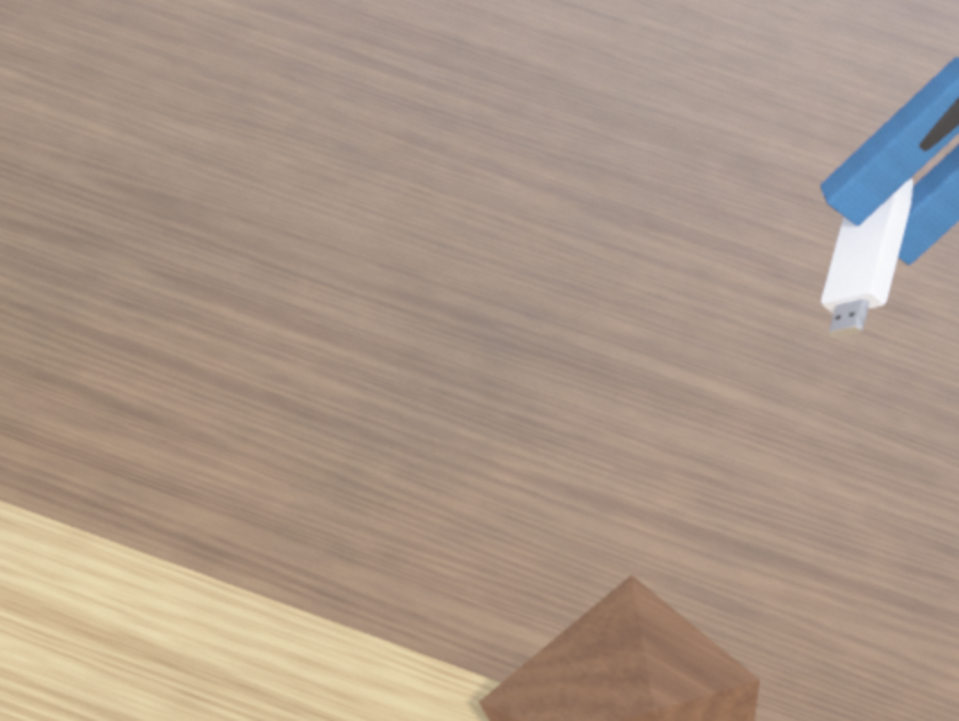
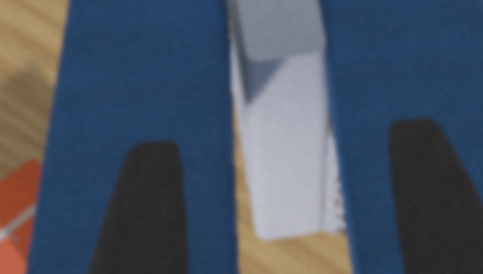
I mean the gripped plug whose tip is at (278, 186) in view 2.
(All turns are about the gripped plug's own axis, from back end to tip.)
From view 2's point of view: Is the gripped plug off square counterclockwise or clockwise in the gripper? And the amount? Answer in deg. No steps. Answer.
4° counterclockwise
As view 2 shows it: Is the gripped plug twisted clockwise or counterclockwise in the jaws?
Counterclockwise
